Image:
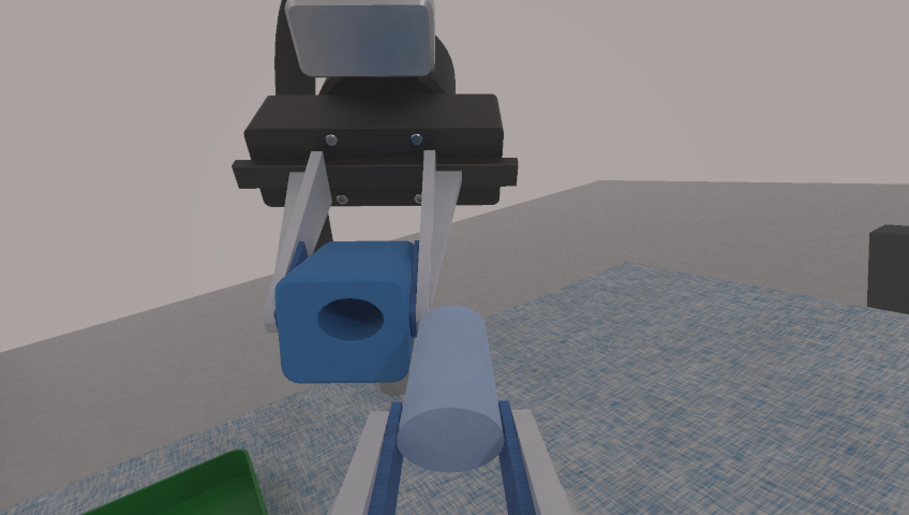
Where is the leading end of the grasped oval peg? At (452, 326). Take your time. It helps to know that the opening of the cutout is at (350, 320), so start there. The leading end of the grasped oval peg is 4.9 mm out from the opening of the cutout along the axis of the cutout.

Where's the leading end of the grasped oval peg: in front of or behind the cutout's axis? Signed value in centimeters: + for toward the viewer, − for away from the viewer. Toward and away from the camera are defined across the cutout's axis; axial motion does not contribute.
+0.76
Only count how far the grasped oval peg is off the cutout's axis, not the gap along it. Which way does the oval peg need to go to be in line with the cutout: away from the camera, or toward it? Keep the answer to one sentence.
It needs to go away from the camera.
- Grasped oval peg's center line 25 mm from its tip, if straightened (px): (452, 366)
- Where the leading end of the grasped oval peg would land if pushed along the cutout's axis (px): (452, 319)
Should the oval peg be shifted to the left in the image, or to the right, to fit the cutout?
It should be shifted to the left.
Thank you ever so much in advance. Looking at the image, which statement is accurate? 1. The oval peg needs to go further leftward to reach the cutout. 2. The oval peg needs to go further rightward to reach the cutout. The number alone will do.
1
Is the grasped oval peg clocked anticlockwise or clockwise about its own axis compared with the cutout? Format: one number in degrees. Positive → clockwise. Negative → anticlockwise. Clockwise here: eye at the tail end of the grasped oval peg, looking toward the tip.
0
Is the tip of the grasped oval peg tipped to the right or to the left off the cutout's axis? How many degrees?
Right, 1°
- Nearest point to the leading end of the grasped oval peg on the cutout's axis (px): (346, 326)
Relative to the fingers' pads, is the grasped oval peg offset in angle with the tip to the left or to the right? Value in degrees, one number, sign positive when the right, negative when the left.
+1
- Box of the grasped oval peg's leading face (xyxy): [419, 305, 484, 346]
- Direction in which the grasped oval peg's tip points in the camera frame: [0.00, -0.22, 0.98]
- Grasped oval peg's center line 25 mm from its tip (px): (451, 366)
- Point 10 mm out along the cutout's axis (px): (342, 333)
